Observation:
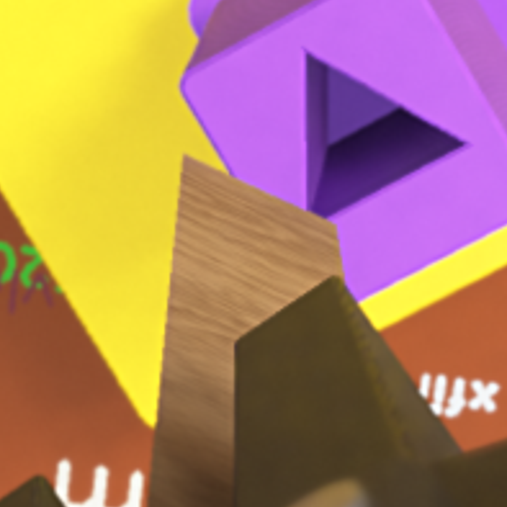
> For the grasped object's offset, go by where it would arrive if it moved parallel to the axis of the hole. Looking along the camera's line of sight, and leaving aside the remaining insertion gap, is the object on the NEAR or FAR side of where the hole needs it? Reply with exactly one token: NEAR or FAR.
FAR
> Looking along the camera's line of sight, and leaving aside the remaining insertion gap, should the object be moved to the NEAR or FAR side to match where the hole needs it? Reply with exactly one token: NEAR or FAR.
NEAR
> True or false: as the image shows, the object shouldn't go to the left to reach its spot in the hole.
True
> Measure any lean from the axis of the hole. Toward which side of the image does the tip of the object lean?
Left
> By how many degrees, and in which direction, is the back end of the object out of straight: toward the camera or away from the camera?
7°, toward the camera
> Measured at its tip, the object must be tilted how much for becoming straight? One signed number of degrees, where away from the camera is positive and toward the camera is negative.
-7°
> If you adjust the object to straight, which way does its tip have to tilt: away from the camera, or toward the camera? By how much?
Toward the camera, 7 degrees
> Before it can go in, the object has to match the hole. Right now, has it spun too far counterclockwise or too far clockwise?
counterclockwise
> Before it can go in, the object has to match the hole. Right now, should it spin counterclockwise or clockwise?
clockwise
